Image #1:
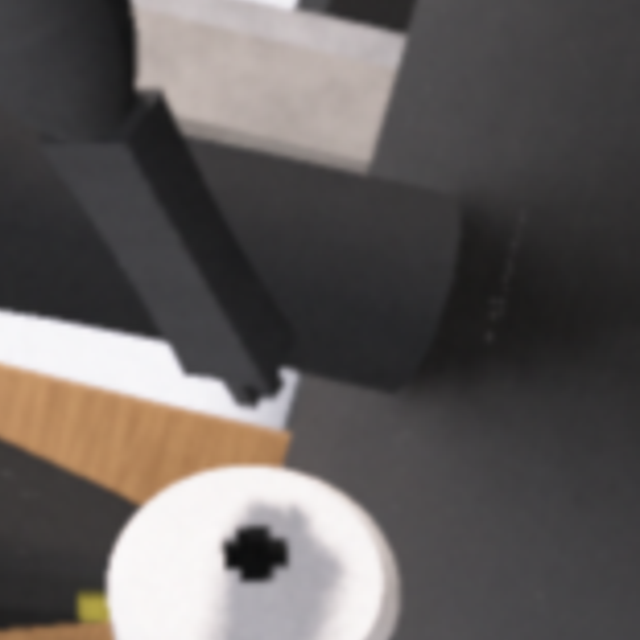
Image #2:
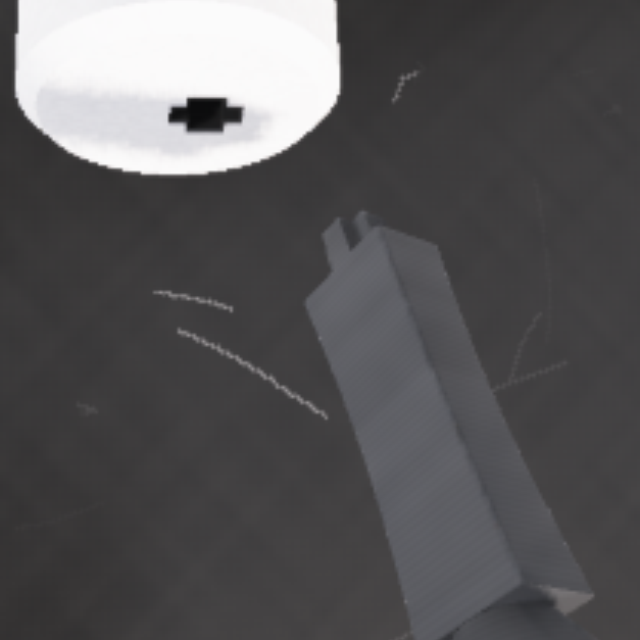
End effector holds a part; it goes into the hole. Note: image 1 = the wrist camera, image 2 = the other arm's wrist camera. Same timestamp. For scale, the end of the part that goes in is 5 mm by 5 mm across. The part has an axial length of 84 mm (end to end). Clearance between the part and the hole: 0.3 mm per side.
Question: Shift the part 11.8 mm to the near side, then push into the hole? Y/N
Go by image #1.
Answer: No. Swing the part's tail end 22° right and 7° to the near side, pivoting on its tip. Roll it 32° counterclockwise, as seen from its tail end. Then make that move, and push it straight in.
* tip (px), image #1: (259, 389)
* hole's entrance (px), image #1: (255, 553)
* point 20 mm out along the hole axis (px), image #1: (256, 432)
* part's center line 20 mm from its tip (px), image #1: (170, 238)
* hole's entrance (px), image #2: (206, 115)
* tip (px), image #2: (353, 233)
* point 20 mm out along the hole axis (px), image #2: (211, 345)
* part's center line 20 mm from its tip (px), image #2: (431, 437)
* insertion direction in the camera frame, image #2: [0.00, -0.94, 0.34]
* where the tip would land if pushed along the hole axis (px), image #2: (345, 121)
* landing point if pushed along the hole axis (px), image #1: (258, 450)

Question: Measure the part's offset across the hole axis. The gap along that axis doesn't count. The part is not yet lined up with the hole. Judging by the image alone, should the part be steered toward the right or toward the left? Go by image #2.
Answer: Toward the left

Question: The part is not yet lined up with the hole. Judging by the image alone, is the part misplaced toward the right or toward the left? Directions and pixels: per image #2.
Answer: Toward the right
